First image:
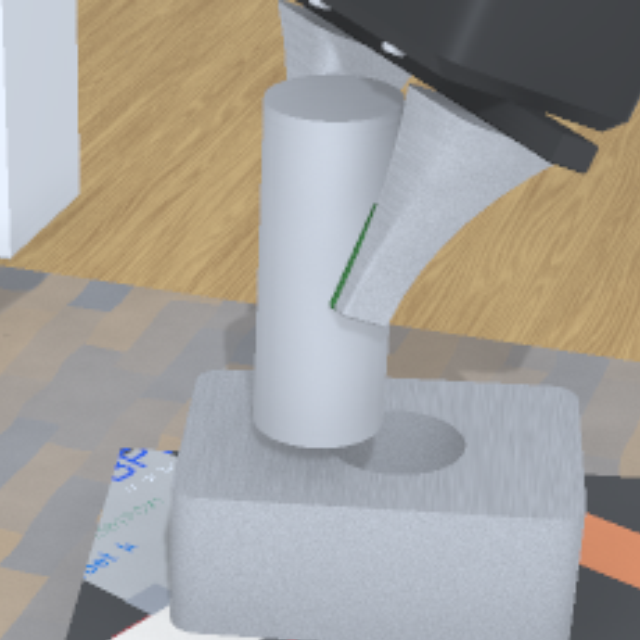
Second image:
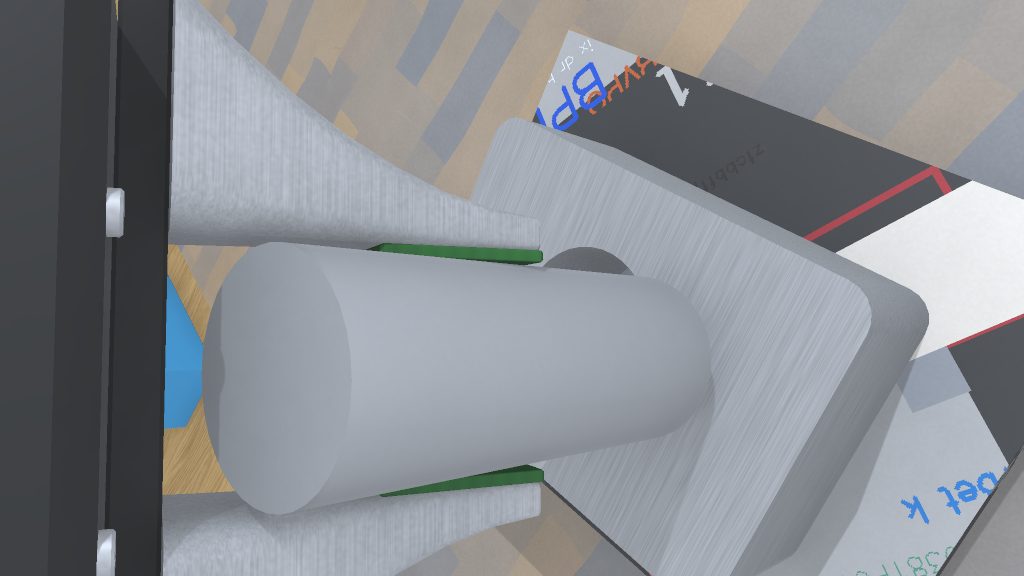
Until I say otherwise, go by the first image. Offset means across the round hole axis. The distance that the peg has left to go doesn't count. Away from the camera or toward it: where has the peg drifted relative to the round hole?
Toward it
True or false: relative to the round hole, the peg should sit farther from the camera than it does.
True
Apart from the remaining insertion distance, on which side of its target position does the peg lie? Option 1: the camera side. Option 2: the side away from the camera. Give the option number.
1
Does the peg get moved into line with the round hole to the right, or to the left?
right
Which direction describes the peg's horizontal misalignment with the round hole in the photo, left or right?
Left
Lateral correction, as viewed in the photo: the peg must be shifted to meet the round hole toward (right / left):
Right
